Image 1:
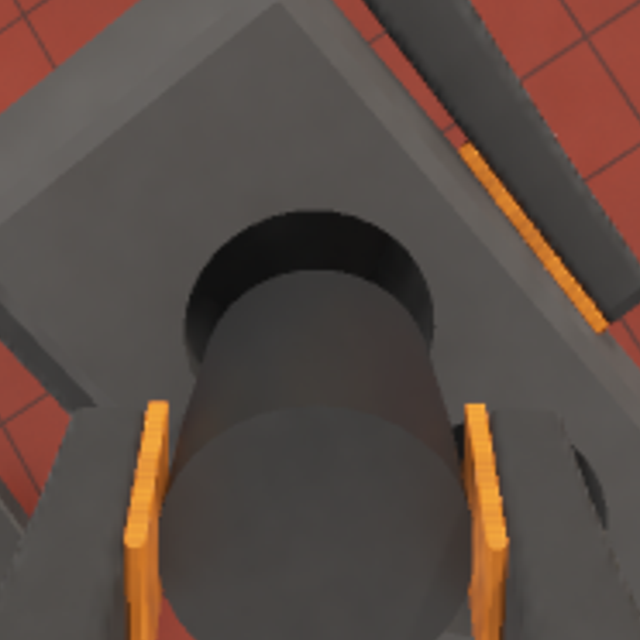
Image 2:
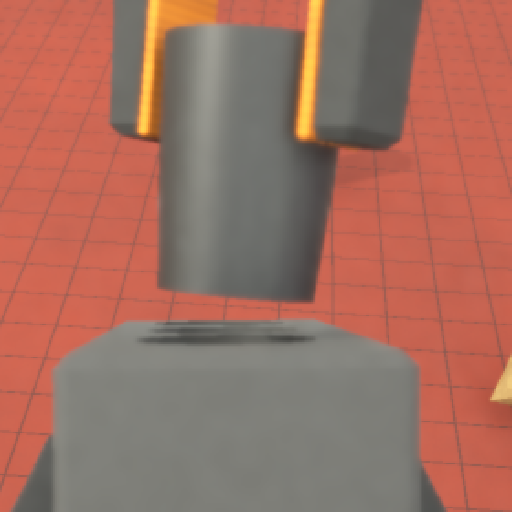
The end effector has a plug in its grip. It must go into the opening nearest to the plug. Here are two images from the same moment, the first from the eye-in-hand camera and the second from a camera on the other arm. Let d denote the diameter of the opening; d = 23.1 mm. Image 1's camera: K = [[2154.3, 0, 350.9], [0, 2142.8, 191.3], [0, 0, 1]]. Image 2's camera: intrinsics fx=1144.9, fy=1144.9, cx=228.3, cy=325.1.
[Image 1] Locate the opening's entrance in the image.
[309, 328]
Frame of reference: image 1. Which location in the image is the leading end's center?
[317, 374]
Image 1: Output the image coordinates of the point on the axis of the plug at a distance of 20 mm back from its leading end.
[316, 476]
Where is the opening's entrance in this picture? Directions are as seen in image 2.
[226, 339]
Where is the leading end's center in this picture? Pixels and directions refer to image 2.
[235, 294]
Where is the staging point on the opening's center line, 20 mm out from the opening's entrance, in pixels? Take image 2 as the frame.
[225, 183]
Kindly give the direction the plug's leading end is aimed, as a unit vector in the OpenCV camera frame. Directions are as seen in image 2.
[-0.09, 0.99, 0.07]
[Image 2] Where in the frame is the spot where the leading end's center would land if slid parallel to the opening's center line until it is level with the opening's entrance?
[236, 338]
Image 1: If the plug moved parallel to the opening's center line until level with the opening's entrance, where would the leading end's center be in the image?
[311, 351]
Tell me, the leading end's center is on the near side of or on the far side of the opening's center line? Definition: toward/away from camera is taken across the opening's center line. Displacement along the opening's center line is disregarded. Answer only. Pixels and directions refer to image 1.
Far side
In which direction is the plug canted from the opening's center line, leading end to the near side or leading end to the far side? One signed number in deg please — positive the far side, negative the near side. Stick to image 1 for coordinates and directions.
-1
